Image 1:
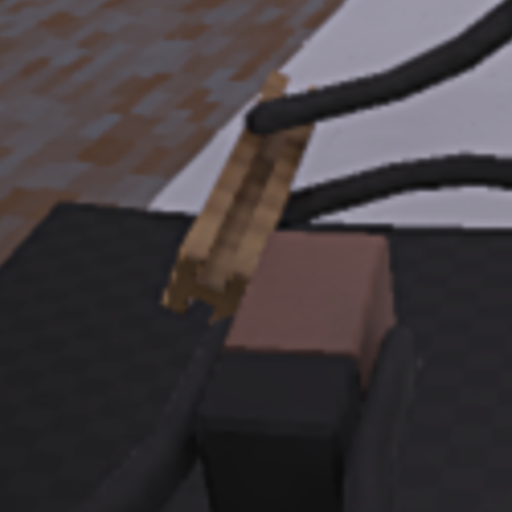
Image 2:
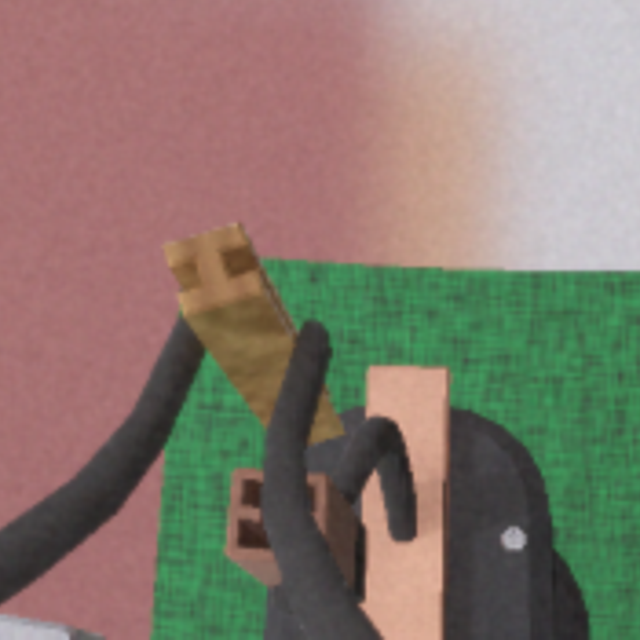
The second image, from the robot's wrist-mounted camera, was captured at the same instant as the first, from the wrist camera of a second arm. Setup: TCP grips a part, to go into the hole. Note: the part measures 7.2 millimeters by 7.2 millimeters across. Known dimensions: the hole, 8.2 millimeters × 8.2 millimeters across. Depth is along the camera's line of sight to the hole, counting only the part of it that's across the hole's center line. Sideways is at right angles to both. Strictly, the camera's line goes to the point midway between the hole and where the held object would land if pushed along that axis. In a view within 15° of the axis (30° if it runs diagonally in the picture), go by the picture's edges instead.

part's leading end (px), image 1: (206, 293)
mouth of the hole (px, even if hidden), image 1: (332, 281)
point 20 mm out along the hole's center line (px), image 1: (361, 186)
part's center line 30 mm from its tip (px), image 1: (266, 159)
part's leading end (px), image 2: (305, 416)
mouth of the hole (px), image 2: (277, 515)
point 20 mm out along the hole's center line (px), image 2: (237, 473)
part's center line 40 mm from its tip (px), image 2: (226, 291)
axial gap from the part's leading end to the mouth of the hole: 0 mm
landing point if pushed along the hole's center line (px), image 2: (305, 416)
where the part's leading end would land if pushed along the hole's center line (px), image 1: (206, 294)

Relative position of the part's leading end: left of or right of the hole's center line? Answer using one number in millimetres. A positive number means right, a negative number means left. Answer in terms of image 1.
-10

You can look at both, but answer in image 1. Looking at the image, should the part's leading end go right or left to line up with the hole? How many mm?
right, 10 mm

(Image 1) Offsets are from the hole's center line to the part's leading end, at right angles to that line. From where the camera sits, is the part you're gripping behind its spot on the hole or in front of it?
Behind

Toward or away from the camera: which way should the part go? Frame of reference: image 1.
Toward the camera

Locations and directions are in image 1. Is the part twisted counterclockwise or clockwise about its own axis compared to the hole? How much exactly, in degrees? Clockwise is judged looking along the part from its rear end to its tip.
counterclockwise, 23°

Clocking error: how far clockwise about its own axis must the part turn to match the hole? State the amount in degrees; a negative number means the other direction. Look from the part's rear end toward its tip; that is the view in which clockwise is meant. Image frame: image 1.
23

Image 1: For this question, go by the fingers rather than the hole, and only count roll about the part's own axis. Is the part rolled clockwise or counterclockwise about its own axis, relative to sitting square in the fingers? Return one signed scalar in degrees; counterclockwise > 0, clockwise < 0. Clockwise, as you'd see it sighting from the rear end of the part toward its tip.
23

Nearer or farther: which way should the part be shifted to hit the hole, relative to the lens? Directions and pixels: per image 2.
Nearer

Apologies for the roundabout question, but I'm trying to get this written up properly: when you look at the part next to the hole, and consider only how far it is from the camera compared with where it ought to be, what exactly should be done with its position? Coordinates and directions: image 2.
Move it closer to the camera

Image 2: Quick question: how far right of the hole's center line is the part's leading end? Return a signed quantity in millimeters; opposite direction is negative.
10

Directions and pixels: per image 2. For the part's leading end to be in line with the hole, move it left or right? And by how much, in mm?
left, 10 mm
